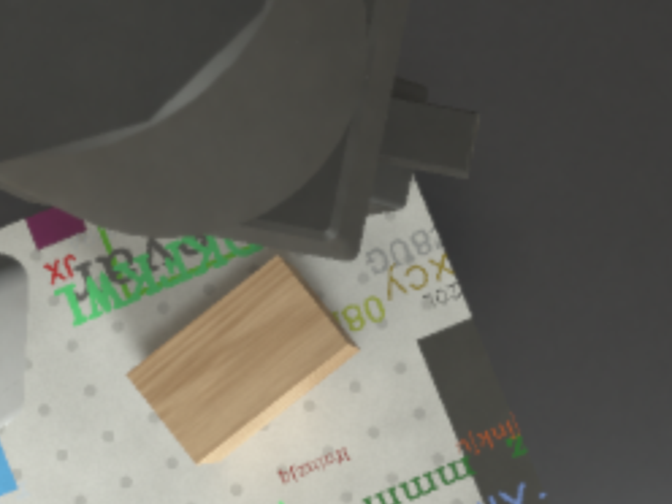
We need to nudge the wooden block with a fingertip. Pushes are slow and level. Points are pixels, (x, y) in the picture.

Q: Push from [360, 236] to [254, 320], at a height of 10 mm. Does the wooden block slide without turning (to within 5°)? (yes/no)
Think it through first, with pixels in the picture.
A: In the picture, it goes mostly left.
The center of mass is at [247, 361].
The push's line passes above the center of mass.
Pushing left, above the center of mass, turns it counterclockwise.
Answer: no
